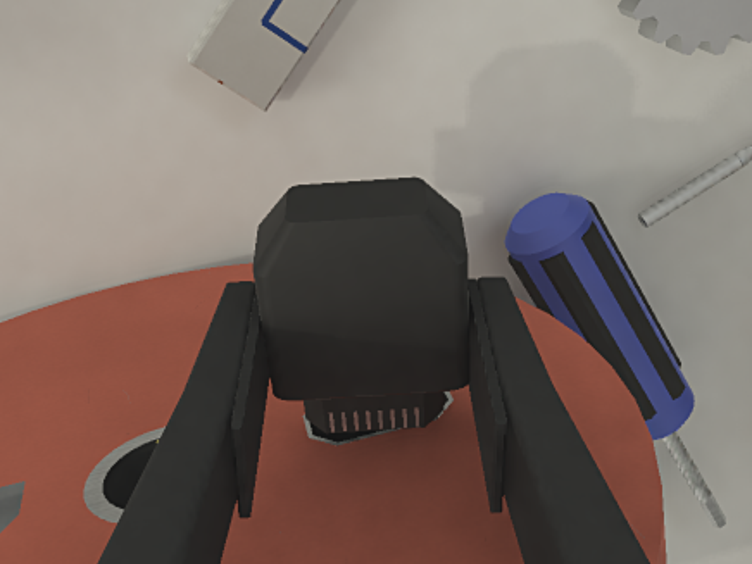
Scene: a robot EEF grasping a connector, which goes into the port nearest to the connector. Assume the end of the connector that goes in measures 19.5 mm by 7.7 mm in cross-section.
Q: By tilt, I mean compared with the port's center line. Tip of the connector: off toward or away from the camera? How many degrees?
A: Away, 10.6°

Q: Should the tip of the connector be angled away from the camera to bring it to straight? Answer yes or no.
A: no

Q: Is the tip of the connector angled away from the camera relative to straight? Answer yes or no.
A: yes

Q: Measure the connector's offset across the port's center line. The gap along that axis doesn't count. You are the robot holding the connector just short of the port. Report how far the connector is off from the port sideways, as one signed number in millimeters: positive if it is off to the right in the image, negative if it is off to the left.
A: -1 mm

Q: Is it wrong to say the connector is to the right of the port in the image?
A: Yes

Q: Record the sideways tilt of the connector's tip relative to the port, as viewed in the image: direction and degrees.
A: Left, 4.6°

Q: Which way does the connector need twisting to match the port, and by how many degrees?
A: Counterclockwise, 11.7°

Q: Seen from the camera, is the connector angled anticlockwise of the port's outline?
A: No

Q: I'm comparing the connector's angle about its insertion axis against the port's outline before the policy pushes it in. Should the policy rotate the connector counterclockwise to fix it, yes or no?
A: Yes.

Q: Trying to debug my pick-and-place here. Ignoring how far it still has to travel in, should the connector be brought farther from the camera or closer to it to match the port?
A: Farther

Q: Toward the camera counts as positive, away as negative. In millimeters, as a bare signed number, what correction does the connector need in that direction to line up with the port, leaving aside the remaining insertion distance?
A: -3
